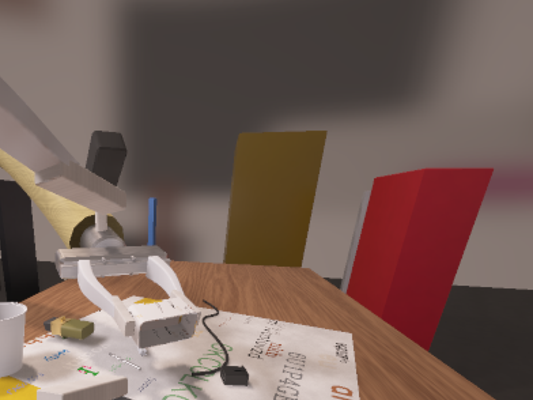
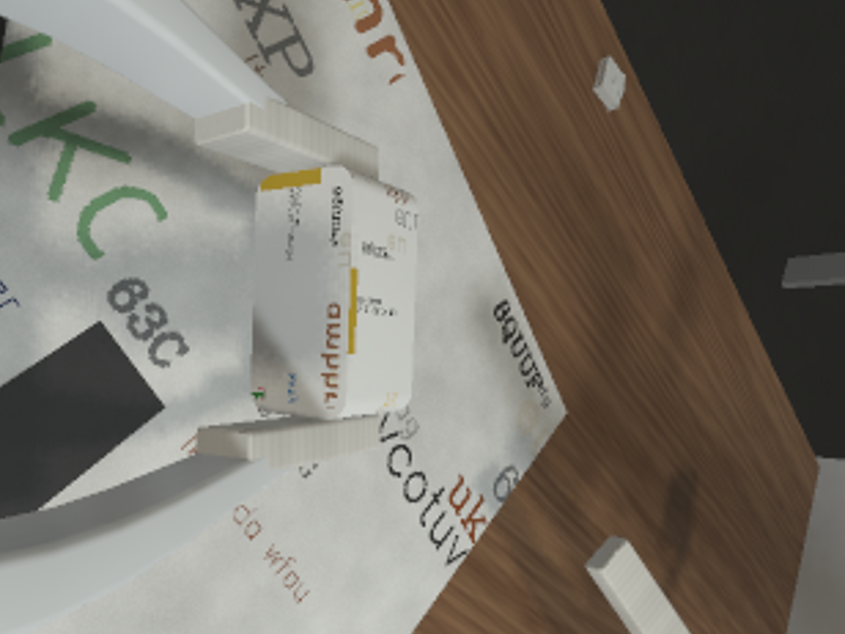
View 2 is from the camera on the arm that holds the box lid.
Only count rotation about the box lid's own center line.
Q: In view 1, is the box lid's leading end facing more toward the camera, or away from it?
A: toward

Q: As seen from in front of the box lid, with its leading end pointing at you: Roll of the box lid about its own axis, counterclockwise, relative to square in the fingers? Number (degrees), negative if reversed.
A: 3

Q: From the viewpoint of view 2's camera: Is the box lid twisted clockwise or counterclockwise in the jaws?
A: clockwise
